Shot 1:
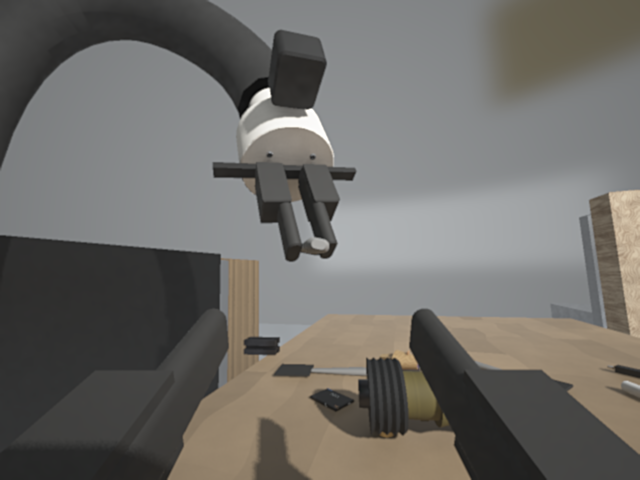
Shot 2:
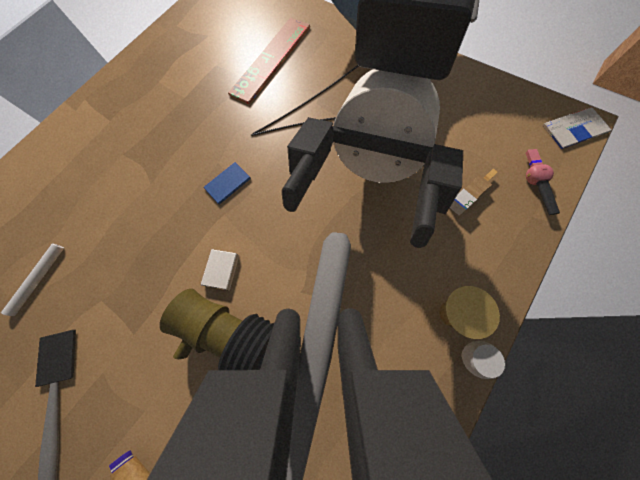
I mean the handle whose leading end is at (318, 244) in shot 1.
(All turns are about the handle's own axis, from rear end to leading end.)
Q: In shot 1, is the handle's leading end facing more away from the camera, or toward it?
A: toward
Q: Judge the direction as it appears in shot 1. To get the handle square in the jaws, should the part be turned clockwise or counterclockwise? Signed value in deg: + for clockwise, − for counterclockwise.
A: -16
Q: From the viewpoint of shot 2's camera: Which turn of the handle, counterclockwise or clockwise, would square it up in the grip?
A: clockwise
